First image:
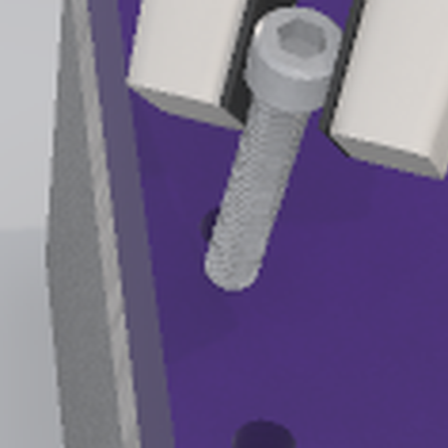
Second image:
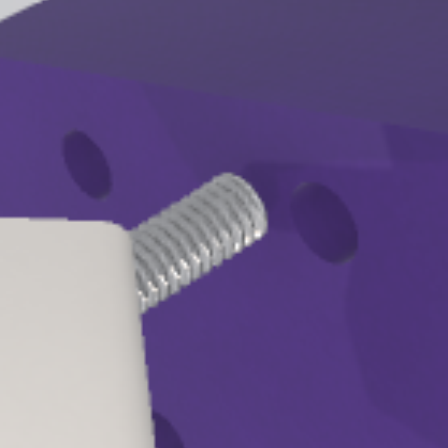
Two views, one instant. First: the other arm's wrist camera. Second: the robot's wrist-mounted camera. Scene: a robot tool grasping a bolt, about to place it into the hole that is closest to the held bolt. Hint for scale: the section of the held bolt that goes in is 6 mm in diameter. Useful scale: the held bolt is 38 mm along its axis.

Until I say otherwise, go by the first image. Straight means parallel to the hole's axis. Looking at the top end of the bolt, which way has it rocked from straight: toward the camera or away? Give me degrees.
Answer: Toward the camera, 2°
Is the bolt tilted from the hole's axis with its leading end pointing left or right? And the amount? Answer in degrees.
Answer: left, 5 deg
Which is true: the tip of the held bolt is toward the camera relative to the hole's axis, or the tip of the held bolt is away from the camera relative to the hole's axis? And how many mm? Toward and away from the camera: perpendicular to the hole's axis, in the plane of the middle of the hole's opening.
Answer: toward, 7.1 mm
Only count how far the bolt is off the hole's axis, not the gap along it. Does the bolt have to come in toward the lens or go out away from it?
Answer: out
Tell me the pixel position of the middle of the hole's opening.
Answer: (230,229)
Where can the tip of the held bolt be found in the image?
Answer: (230,269)
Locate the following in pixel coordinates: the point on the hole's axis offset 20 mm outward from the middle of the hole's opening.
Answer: (250,105)
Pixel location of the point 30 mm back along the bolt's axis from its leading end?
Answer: (286,89)
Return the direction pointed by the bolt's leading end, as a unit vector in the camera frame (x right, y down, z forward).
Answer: [-0.10, 0.53, 0.84]
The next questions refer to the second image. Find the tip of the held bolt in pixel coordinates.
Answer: (243,204)
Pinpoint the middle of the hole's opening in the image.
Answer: (323,223)
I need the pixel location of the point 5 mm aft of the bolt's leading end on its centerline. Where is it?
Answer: (194,235)
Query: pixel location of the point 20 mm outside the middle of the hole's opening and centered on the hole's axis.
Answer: (121,344)
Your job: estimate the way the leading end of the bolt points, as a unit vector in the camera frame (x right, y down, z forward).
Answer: [0.80, -0.50, 0.33]
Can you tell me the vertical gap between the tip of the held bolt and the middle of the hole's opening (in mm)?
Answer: 1.5 mm
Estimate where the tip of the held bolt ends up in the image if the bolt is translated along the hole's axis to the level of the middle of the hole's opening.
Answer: (257,196)
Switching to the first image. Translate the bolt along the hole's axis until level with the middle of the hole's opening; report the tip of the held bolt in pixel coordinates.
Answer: (229,278)
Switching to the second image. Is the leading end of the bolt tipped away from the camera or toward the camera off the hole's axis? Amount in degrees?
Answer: toward, 5 deg
